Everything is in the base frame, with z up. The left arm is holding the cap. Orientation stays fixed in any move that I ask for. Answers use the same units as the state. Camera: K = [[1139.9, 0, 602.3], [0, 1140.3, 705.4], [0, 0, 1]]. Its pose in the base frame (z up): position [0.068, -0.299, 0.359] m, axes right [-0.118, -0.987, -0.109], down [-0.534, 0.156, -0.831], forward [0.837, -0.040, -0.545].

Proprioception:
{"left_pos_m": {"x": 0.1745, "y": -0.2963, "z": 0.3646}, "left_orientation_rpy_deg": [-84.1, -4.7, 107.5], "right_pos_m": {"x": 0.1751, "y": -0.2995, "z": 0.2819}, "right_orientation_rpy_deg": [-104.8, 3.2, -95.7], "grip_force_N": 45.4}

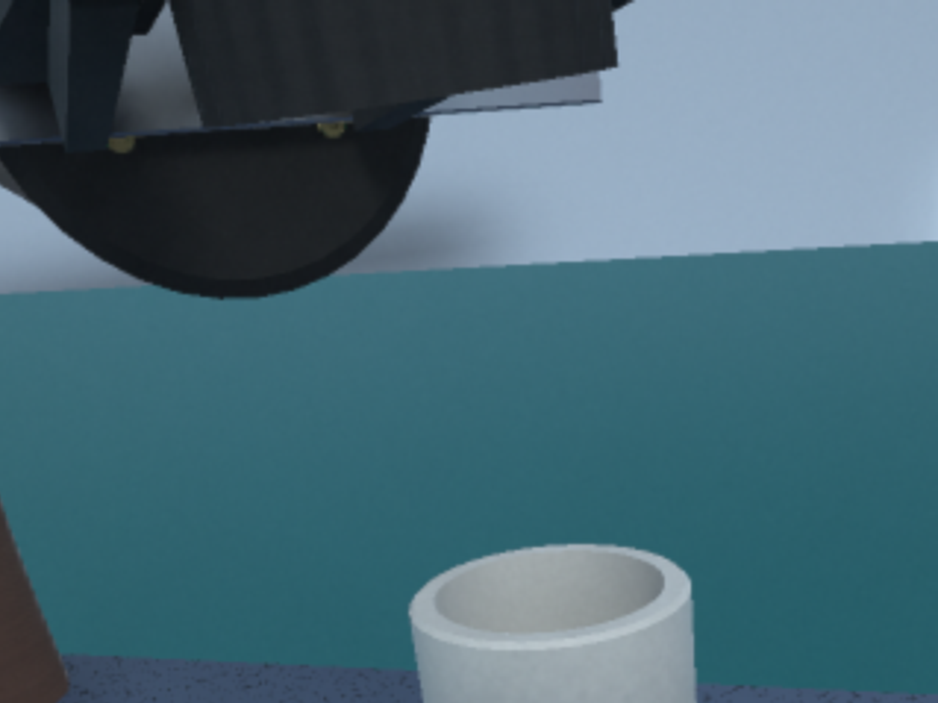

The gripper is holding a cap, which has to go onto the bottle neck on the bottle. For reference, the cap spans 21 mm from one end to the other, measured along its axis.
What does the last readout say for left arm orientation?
[-84.1, -4.7, 107.5]

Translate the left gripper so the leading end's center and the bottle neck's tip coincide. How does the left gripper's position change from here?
{"x": -0.0057, "y": -0.0052, "z": -0.0451}

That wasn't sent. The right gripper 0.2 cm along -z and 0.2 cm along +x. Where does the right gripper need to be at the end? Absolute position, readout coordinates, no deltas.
{"x": 0.1771, "y": -0.2995, "z": 0.2799}
